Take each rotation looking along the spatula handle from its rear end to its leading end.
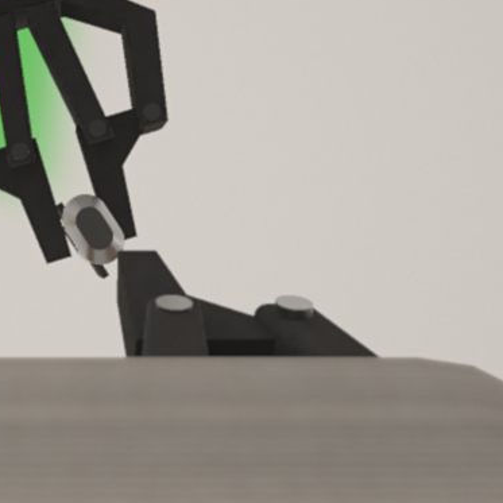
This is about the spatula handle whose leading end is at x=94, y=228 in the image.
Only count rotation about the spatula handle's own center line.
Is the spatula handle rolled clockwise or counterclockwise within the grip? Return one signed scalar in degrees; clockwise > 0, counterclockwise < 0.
16
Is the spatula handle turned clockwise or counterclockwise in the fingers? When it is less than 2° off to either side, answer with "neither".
clockwise
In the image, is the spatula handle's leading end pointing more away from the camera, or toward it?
toward
